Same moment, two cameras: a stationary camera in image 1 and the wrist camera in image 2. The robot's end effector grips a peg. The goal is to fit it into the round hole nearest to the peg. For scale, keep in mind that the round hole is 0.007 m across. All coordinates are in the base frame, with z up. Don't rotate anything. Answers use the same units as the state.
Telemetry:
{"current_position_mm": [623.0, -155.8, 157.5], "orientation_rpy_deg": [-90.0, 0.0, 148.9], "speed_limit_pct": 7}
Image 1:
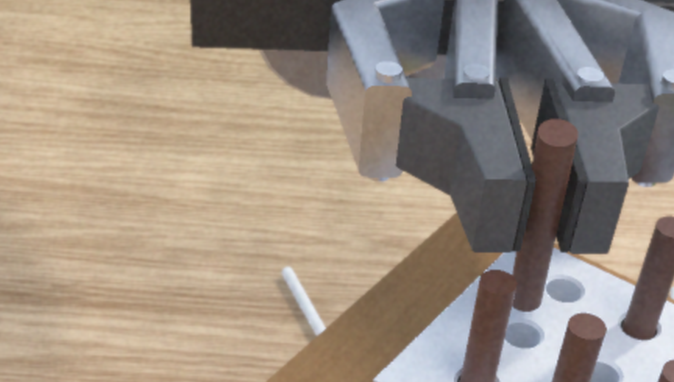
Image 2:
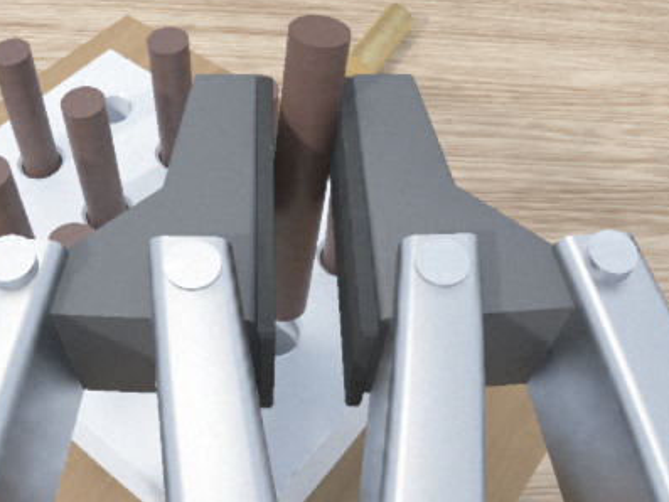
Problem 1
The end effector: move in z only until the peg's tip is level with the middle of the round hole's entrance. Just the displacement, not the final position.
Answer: [0.0, 0.0, -8.3]
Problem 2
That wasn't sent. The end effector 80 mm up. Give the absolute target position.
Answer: [623.0, -155.8, 237.5]
